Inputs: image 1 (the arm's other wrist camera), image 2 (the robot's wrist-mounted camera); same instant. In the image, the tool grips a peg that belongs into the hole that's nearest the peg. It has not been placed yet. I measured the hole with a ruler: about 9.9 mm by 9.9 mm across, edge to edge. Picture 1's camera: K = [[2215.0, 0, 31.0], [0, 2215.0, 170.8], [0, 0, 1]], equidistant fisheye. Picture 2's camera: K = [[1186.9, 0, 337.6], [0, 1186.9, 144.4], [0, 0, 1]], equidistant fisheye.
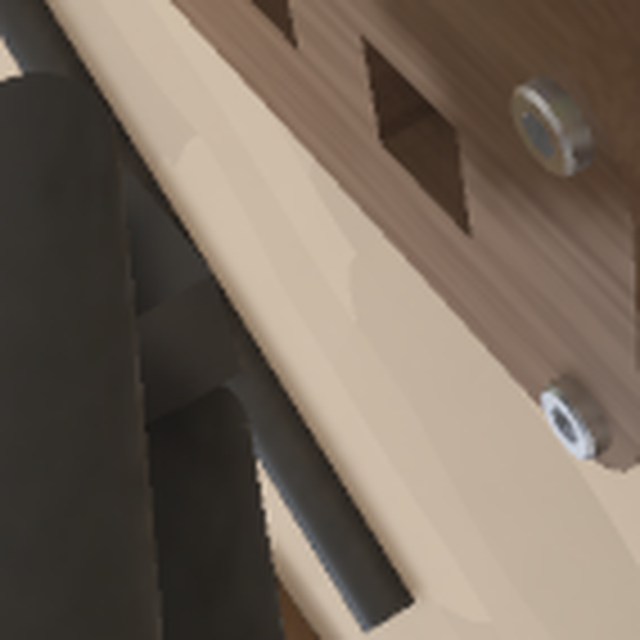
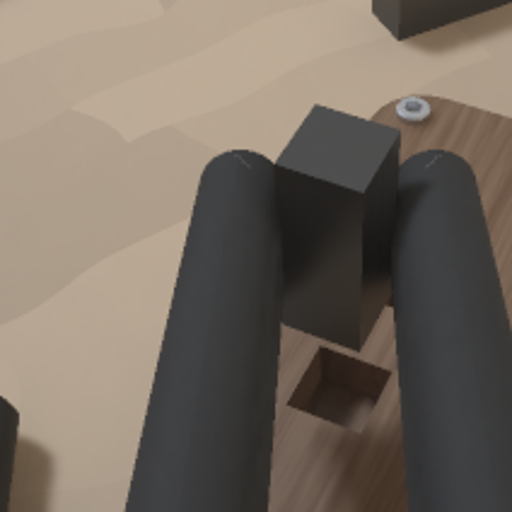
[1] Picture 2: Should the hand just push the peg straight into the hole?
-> Yes. It's lined up and straight, so push it straight in.
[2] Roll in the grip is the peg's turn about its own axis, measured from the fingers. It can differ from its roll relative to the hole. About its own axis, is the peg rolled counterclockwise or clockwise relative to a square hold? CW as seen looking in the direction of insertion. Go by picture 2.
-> clockwise
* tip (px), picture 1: [187, 273]
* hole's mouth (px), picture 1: [416, 136]
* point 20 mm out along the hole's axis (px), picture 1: [127, 304]
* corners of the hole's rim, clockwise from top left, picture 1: [359, 32], [456, 128], [471, 240], [380, 144]
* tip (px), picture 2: [338, 308]
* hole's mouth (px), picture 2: [339, 388]
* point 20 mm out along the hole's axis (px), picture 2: [340, 286]
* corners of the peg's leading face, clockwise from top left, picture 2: [318, 266], [392, 292], [359, 352], [282, 324]
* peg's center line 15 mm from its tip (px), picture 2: [338, 218]
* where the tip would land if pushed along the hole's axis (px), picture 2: [338, 387]
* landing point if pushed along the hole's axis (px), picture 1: [417, 139]
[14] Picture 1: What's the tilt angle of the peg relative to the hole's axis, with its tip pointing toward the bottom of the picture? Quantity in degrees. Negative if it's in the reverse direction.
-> 0
